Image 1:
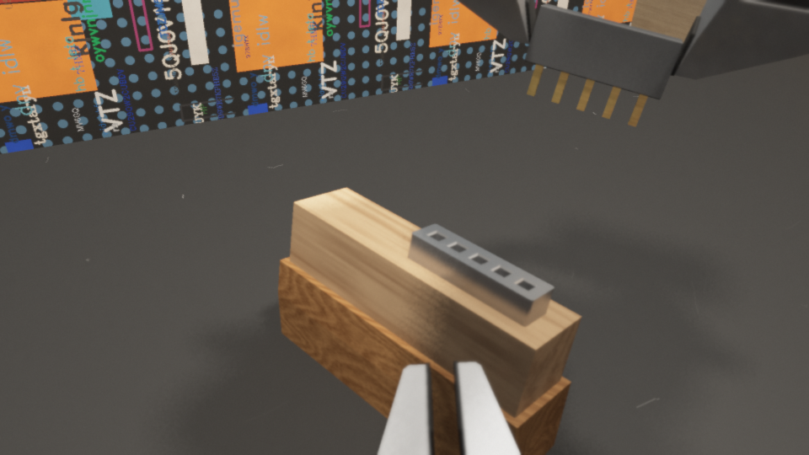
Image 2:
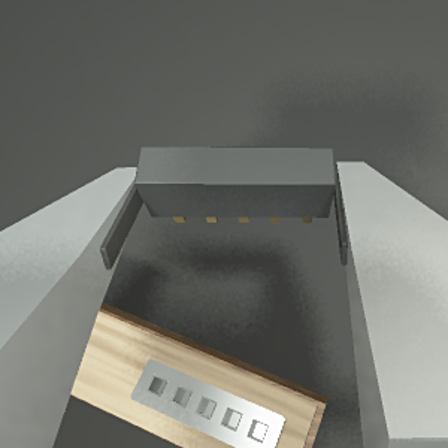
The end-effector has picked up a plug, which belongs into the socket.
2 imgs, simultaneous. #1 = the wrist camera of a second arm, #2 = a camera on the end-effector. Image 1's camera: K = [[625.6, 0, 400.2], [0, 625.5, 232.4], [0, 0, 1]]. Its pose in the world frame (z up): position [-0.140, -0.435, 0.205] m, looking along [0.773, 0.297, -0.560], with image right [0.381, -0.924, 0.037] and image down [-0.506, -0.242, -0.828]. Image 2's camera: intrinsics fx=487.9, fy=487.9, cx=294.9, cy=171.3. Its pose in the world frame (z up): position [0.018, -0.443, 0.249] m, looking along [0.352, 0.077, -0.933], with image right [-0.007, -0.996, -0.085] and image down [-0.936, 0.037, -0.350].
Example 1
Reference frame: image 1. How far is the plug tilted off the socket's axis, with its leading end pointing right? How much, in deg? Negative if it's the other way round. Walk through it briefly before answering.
Leading end at [580, 109]
20 mm back along its center line: [603, 44]
If it were straight, that would be at [599, 44]
The difference has a component of 4.5 px right
At about 3.48 px/mm, that's 4.5 / 3.48 = 1.3 mm
Its rear end leans asin(1.3 / 20) = 4° that way, so its leading end points left
Final answer: -4

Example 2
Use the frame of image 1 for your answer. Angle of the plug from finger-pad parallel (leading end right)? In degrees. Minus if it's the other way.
-4

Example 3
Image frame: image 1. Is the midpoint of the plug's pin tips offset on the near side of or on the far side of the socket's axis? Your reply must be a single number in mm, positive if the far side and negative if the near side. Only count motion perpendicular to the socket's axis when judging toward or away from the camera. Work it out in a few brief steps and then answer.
Leading end at [580, 109], socket at [479, 258]
Gap along the axis ≈ 38.3 mm
Pushed straight in, it lands at [549, 219]
Its miss has a component of 55.3 px to the far side
Scale that way ≈ 1.38 px/mm
Offset = 55.3 / 1.38 = 40.1 mm
Final answer: 40.1

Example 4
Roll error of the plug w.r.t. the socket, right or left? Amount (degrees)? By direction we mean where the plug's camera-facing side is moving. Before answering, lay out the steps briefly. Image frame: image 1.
Across its leading end, its midline runs from [527, 93] to [635, 126]
Matched to the socket, that would run from [534, 91] to [631, 129]
So it's rolled about 22° right
Final answer: 22° right

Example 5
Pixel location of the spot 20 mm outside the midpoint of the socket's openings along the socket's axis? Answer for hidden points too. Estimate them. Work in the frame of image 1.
[494, 196]

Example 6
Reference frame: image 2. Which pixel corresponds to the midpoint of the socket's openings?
[206, 407]

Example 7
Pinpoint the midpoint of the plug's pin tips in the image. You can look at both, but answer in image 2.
[244, 218]

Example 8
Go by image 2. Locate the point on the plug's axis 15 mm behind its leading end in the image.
[240, 190]

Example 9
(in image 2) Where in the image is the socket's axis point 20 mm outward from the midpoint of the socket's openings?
[190, 403]

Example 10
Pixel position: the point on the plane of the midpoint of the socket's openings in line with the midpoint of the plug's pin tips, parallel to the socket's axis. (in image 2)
[258, 265]

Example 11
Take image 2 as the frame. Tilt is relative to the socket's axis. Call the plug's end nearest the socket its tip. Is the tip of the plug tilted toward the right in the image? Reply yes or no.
no

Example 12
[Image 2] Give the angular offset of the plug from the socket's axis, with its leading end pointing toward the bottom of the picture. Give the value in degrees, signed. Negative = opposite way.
2
